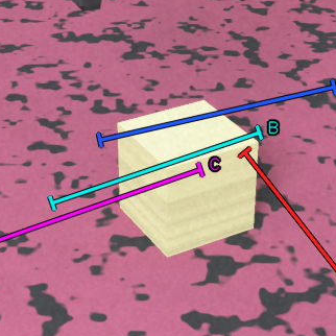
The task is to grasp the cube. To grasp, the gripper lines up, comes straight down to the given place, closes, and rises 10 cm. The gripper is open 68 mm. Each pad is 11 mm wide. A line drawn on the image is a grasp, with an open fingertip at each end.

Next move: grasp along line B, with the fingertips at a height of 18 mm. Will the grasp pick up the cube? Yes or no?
Yes
